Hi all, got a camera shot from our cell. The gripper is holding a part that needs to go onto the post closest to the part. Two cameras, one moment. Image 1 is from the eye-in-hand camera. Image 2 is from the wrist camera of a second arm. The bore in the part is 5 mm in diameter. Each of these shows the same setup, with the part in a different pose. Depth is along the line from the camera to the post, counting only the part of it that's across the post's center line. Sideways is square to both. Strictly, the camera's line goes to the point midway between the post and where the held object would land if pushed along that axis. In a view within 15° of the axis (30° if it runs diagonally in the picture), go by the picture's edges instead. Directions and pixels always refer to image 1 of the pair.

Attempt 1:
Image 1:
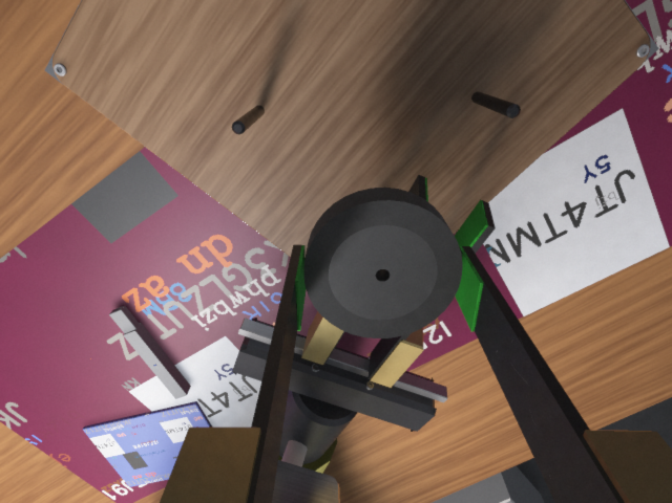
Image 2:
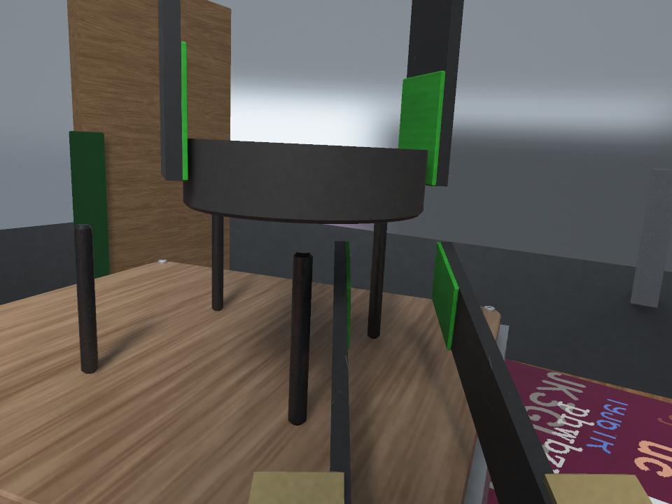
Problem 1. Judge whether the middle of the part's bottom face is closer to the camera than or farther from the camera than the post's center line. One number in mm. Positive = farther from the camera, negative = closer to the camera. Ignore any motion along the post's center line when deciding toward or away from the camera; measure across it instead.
0

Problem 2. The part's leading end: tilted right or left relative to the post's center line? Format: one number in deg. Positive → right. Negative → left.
0

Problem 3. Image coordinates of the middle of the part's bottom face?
(379, 256)

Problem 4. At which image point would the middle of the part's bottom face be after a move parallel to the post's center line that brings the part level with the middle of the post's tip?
(376, 244)

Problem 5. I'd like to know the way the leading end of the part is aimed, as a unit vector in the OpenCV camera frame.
[0.01, -0.45, 0.89]

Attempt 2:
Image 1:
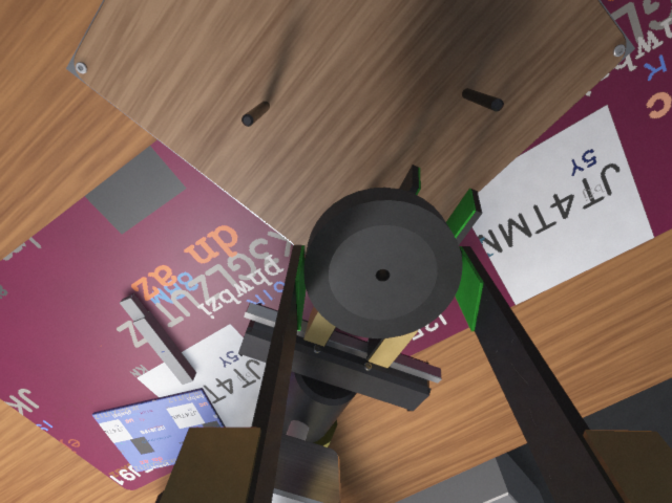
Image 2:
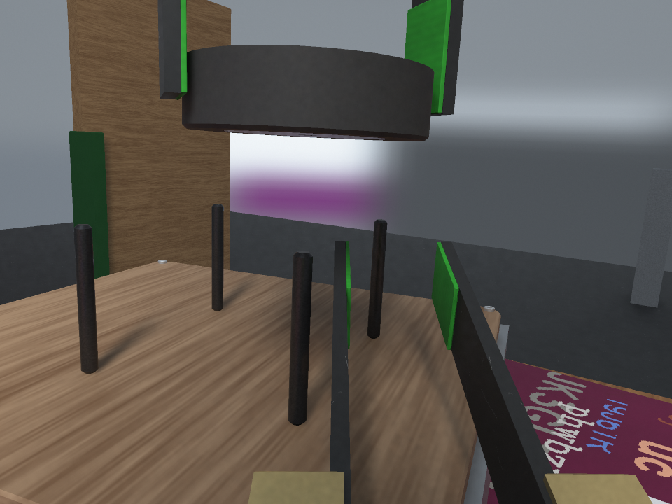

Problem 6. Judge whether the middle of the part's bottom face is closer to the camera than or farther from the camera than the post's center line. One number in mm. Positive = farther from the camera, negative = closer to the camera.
0

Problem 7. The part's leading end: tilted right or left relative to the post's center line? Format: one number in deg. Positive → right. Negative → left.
0

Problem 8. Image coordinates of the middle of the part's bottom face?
(379, 256)

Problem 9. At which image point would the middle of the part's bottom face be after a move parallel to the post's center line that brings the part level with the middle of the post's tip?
(373, 228)

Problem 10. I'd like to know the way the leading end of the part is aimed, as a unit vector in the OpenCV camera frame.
[0.00, -0.45, 0.89]

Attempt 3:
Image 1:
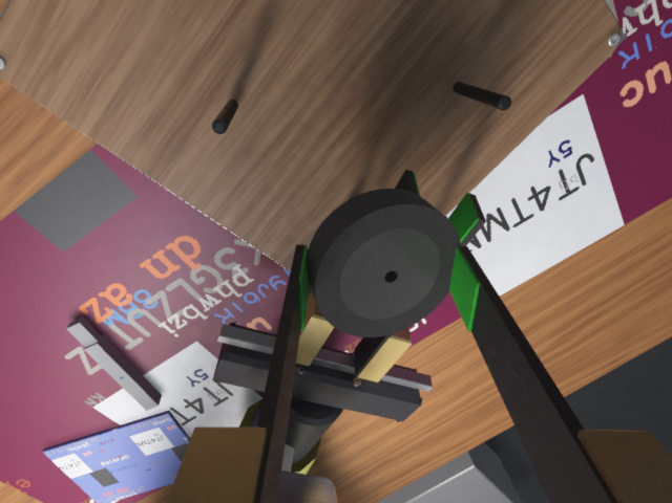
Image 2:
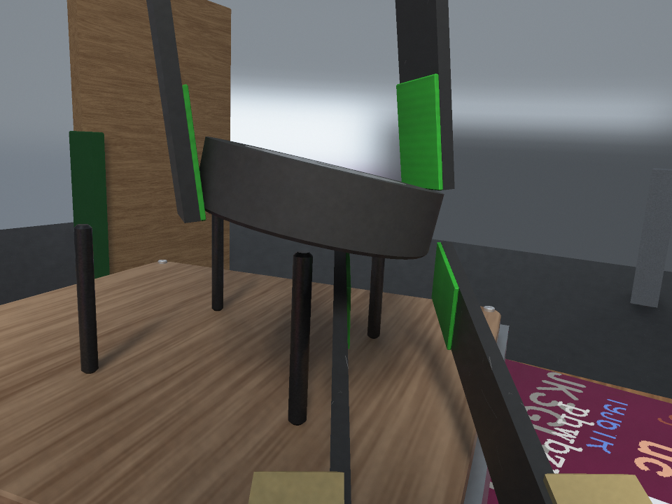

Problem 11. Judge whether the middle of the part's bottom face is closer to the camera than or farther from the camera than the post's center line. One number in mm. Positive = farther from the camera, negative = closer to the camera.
+2

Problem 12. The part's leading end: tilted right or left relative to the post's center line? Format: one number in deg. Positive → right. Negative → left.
-9

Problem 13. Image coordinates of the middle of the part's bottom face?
(375, 255)

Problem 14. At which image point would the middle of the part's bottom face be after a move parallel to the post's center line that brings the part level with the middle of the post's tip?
(372, 247)

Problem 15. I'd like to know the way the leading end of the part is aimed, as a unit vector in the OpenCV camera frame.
[-0.29, -0.50, 0.81]

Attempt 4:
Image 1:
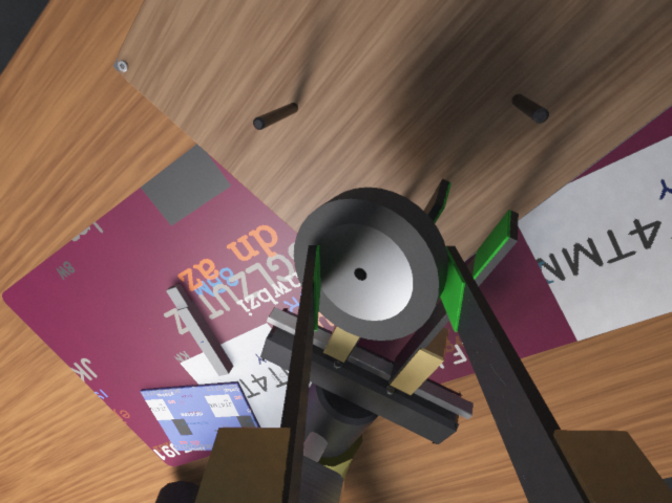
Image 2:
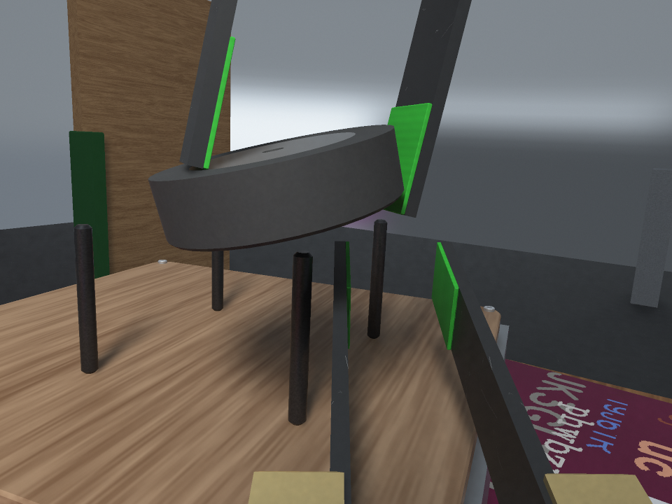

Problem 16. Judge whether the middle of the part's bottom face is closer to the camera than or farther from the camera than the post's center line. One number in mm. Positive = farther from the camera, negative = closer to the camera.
+1

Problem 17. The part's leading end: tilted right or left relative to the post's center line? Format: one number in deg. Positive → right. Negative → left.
+15

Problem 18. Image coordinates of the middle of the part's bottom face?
(376, 257)

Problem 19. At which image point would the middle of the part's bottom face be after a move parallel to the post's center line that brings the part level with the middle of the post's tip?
(379, 246)

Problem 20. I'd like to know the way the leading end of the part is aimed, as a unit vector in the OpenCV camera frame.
[0.45, -0.41, 0.79]

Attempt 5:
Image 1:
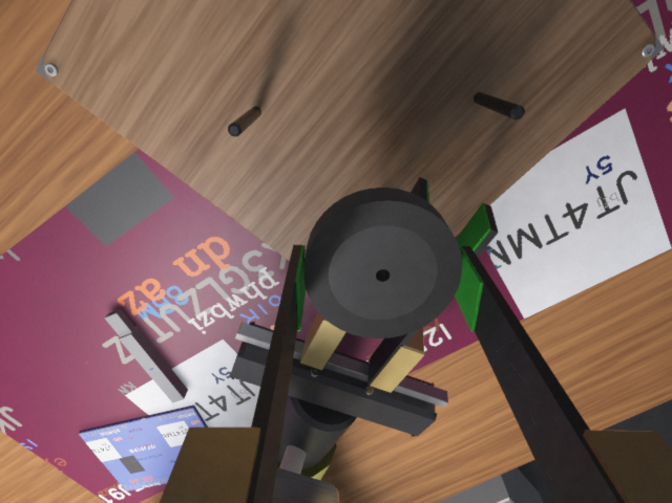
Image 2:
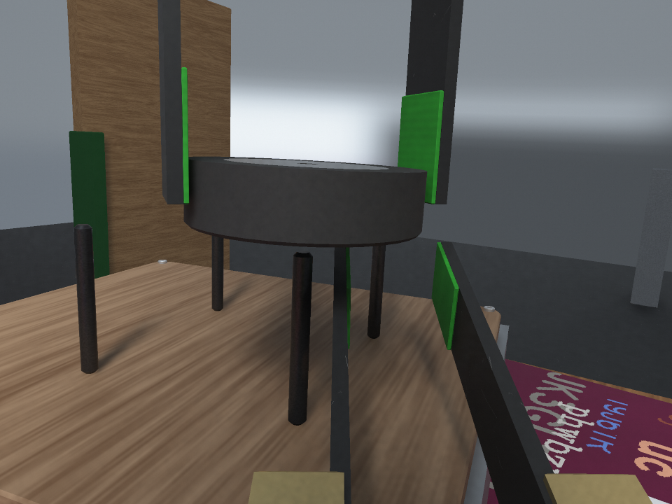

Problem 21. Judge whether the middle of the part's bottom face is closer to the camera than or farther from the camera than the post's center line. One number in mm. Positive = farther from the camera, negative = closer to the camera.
0

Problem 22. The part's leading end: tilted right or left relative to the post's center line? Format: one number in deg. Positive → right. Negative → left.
0

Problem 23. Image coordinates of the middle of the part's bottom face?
(378, 256)

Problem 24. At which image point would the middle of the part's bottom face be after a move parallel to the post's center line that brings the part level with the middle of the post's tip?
(377, 249)

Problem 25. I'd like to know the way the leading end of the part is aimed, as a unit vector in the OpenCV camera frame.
[-0.01, -0.45, 0.89]
